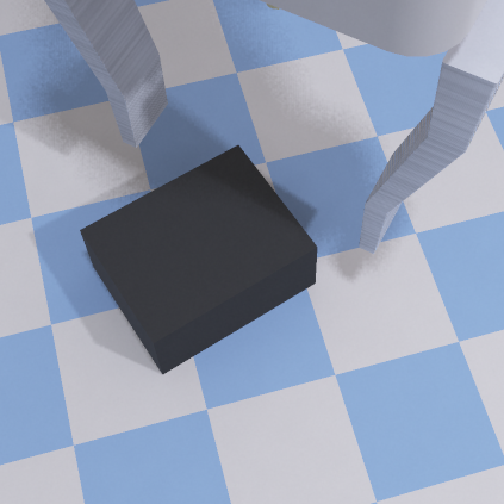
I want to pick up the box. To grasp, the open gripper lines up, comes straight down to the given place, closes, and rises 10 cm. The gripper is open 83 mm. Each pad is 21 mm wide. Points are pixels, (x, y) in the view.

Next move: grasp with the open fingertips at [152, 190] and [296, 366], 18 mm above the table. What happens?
It's held firmly, and lifts cleanly.
